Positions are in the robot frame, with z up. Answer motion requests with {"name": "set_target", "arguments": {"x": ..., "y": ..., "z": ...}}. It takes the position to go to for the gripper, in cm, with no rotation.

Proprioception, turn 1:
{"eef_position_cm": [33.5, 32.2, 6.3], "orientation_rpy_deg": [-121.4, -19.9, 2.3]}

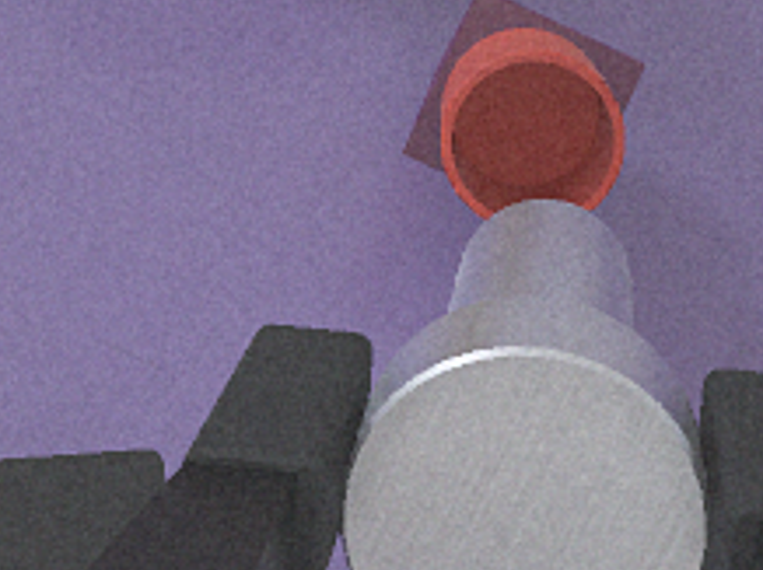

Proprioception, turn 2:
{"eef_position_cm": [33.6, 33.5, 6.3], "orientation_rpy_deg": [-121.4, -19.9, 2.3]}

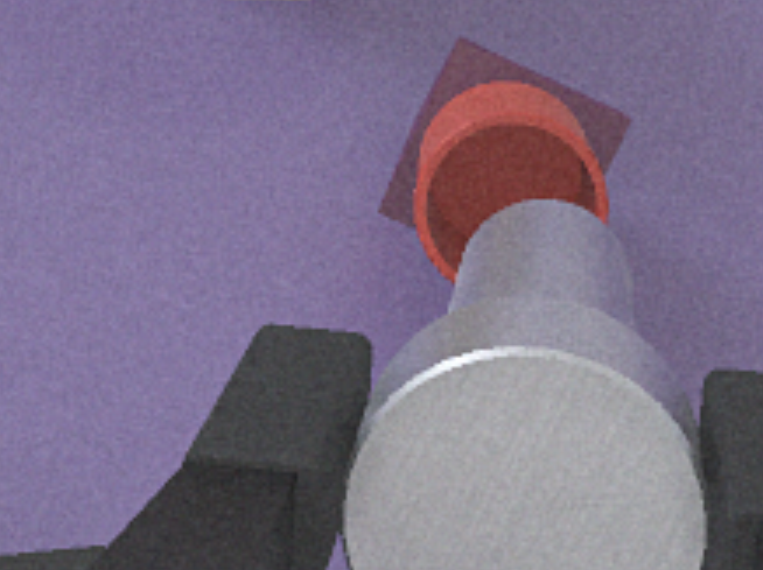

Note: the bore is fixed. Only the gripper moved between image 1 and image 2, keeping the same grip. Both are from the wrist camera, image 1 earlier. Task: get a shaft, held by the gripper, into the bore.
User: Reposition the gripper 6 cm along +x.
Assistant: {"name": "set_target", "arguments": {"x": 39.6, "y": 33.5, "z": 6.3}}
